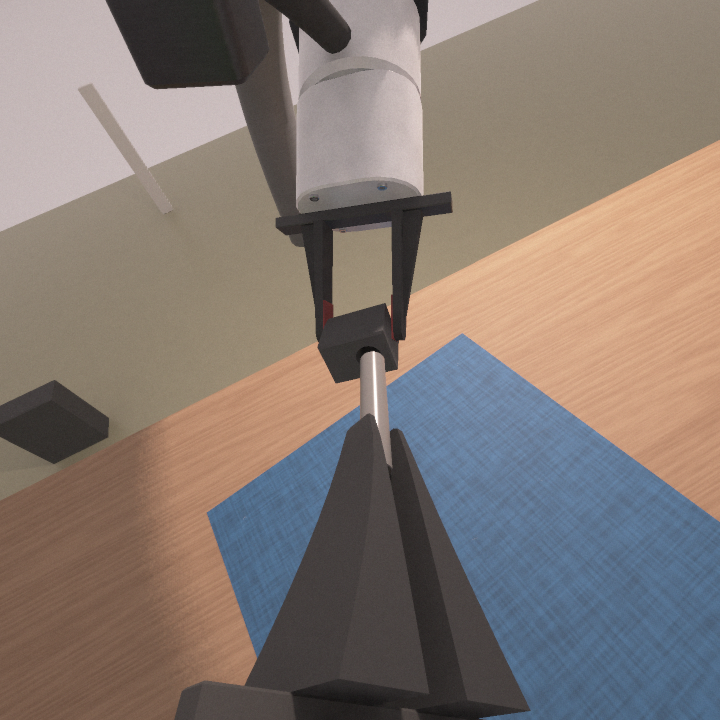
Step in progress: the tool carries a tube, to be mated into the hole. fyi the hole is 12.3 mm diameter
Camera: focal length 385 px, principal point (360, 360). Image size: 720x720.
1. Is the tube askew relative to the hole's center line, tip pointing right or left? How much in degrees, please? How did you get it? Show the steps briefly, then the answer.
Tip at (372, 361)
20 mm back along its center line: (373, 394)
If it were straight, that would be at (368, 390)
The difference has a component of 5.3 px right
At about 2.53 px/mm, that's 5.3 / 2.53 = 2.1 mm
Its tail end leans asin(2.1 / 20) = 6° that way, so its tip points left
Answer: 6° left
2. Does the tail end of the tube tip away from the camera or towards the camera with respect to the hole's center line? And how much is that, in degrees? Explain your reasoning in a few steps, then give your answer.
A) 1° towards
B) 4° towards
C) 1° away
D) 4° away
Tip at (372, 361)
20 mm back along its center line: (373, 394)
If it were straight, that would be at (368, 390)
The difference has a component of 2.8 px away from the camera
At about 1.91 px/mm, that's 2.8 / 1.91 = 1.5 mm
Its tail end leans asin(1.5 / 20) = 4° that way, so its tip points towards the camera
Answer: D
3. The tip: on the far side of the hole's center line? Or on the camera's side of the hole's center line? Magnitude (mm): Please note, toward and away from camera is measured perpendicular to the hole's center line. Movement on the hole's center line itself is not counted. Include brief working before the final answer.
Tip at (372, 361), hole at (368, 357)
Gap along the axis ≈ 10.7 mm
Pushed straight in, it lands at (374, 347)
Its miss has a component of 10.4 px towards the camera
Scale that way ≈ 1.77 px/mm
Offset = 10.4 / 1.77 = 5.9 mm
Answer: 5.9 mm to the camera's side
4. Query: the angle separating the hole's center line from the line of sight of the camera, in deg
36
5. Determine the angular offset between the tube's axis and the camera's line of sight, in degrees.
41
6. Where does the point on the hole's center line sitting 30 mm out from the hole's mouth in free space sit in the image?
(363, 400)
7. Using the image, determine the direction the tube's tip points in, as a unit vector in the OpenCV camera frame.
[0.00, -0.65, 0.76]
